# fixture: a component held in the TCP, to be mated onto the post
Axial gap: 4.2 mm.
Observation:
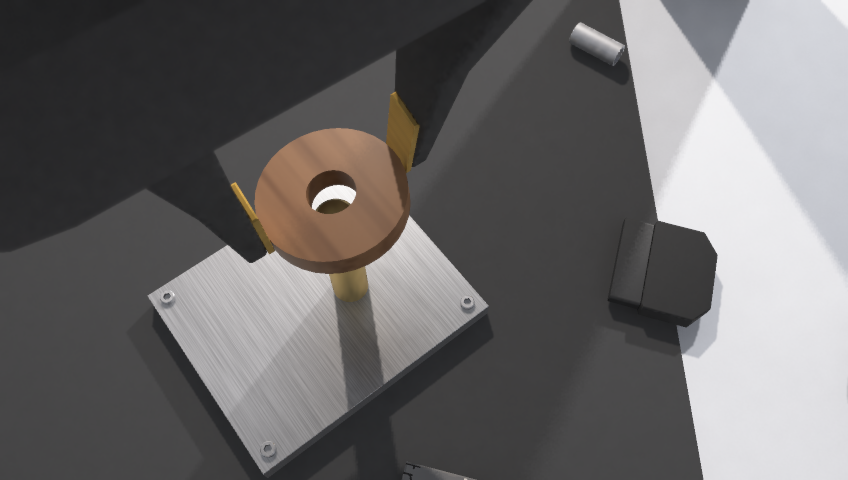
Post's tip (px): (334, 215)
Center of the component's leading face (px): (336, 206)
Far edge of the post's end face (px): (331, 200)
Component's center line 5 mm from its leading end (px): (333, 197)
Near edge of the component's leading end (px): (351, 271)
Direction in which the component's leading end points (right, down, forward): [0.07, 0.45, 0.89]
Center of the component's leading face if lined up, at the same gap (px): (332, 208)
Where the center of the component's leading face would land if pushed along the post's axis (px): (337, 213)
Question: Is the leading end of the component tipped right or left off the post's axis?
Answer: Right
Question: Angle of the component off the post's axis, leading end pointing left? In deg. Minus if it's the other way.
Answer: -3.7
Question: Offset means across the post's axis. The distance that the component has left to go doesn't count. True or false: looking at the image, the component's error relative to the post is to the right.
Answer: True
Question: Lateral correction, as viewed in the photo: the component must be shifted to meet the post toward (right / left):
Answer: Left
